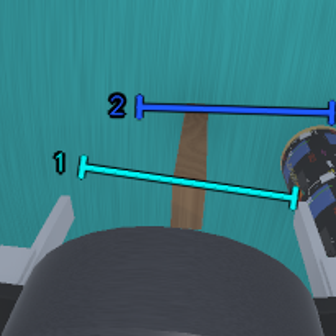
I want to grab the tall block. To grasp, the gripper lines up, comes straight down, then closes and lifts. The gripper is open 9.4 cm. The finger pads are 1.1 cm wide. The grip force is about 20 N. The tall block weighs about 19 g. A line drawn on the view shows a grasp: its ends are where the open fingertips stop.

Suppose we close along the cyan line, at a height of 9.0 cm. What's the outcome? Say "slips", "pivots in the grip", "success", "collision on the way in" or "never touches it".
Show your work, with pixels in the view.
Open fingertips: [82, 167] and [294, 198]
Way in: clear.
The fingers overlap it by 0.6 cm from their tips.
Width at the pads: 1.4 cm
Once gripped, the pads press on it head-on.
Weight: about 19 g
Center of mass: [192, 154], 0.8 cm horizontally from the middle of where it's gripped
The pads can hold that.
Answer: success
